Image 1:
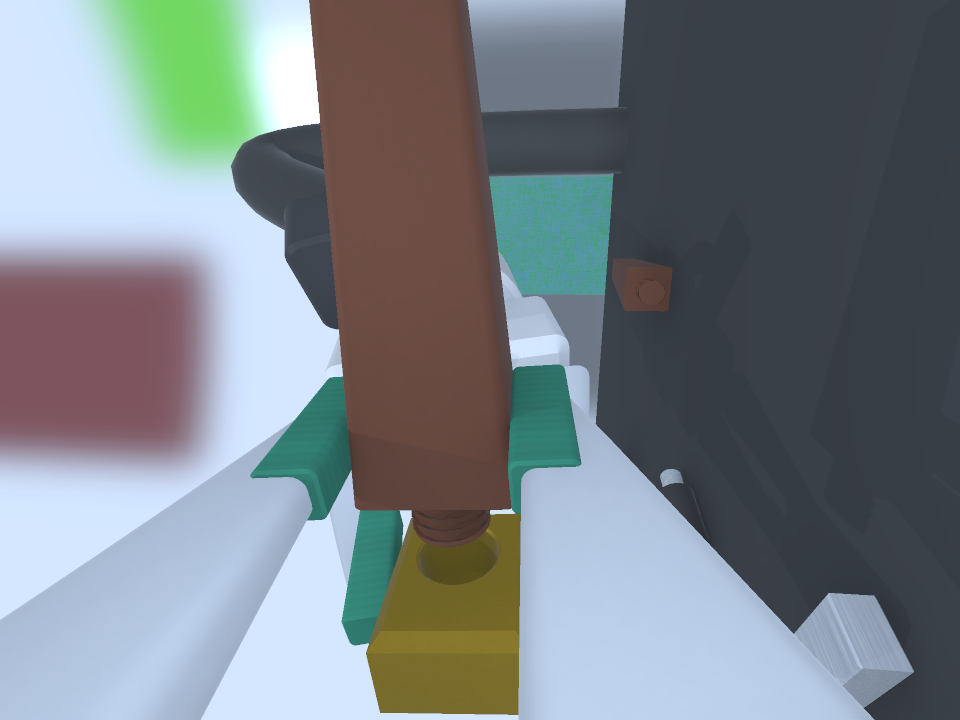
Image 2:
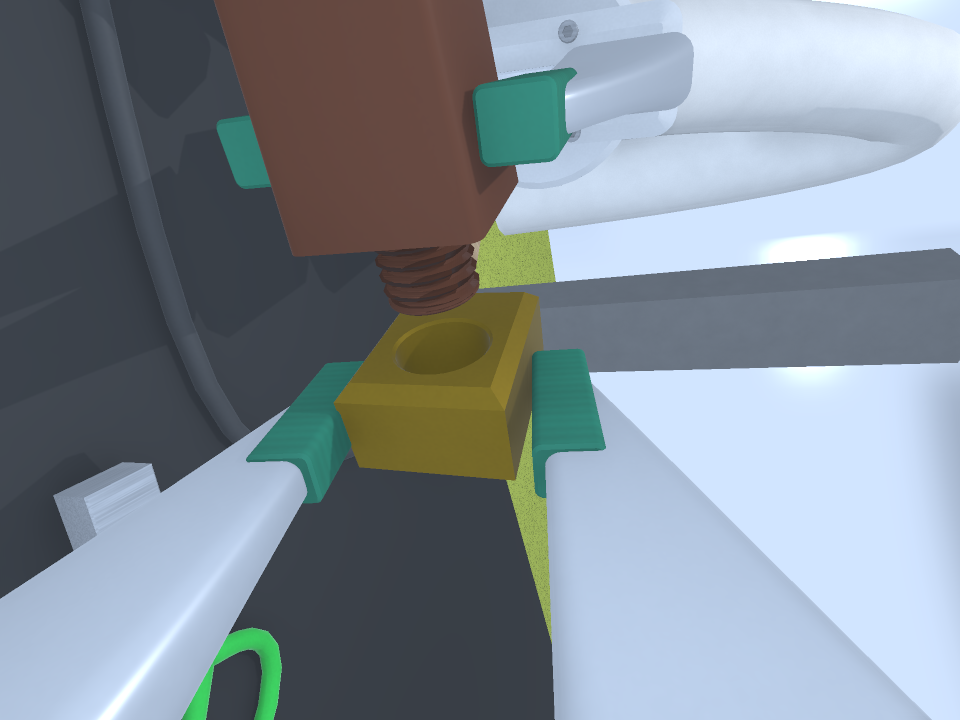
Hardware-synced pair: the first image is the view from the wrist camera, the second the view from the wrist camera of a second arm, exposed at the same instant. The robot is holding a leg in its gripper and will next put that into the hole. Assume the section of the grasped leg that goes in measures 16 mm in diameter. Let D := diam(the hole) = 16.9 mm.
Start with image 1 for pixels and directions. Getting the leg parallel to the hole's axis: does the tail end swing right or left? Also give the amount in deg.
Left, 1.5°
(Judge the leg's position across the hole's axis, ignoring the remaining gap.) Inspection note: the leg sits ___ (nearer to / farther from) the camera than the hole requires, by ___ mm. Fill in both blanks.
Nearer to, 1.6 mm
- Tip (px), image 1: (452,521)
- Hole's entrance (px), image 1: (458,551)
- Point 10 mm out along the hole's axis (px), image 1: (453,512)
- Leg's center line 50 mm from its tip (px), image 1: (426,276)
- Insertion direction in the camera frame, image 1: [0.09, 0.94, 0.34]
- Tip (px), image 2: (434,293)
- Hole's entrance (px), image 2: (442,343)
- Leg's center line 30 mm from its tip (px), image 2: (385,96)
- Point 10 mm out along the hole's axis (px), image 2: (430,292)
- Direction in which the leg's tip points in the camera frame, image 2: [0.16, 0.83, 0.54]
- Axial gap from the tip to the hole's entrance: 8.9 mm
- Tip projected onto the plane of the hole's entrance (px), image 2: (444,338)
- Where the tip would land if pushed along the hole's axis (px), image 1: (457,557)
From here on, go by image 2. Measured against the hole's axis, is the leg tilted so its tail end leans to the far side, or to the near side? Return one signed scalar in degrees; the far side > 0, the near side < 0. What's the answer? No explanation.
0.4
